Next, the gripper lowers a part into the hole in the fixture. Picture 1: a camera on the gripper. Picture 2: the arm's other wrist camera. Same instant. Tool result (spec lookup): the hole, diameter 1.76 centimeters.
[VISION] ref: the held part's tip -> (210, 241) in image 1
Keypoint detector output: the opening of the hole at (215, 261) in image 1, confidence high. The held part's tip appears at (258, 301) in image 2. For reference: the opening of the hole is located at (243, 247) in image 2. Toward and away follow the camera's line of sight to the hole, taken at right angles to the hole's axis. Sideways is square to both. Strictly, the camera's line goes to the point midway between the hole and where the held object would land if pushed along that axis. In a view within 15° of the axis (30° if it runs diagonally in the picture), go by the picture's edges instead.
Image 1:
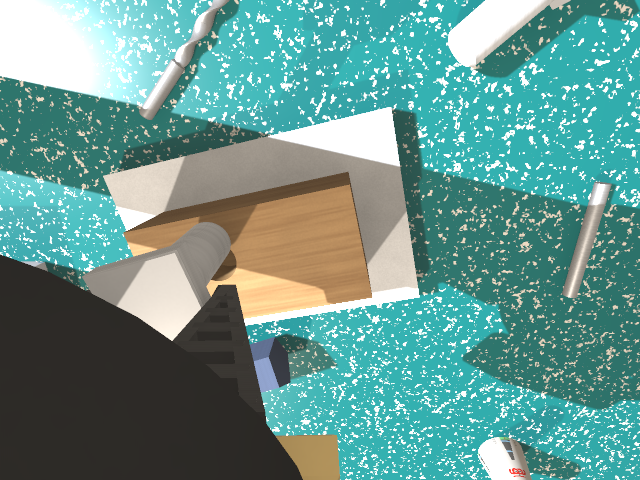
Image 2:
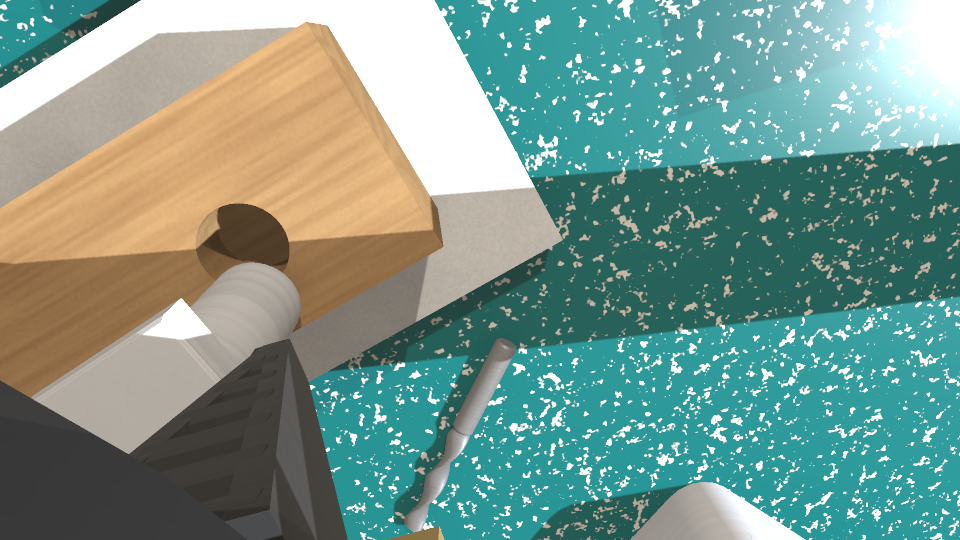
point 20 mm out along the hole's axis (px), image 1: (194, 285)
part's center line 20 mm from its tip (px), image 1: (191, 262)
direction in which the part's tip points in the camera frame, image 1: [0.00, -0.34, 0.94]
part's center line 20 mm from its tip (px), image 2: (224, 347)
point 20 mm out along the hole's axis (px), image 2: (214, 283)
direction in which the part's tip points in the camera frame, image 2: [-0.03, -0.34, 0.94]
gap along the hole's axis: 3 mm
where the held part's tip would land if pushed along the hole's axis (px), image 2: (262, 294)
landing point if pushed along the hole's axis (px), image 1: (213, 238)
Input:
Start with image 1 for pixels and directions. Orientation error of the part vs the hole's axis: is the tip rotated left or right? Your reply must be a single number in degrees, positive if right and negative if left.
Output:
-3
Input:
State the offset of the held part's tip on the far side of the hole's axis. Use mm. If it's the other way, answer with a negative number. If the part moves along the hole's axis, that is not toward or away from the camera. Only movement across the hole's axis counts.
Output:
-7
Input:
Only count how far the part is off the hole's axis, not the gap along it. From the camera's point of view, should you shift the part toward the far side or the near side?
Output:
The far side
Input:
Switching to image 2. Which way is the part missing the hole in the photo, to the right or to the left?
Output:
It's missing it to the right.
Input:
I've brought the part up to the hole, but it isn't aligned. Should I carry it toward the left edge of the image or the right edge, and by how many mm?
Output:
The left edge, 3 mm
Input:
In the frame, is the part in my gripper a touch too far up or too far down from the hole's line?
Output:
down
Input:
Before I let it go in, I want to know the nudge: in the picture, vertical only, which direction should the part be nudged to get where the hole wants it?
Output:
Up
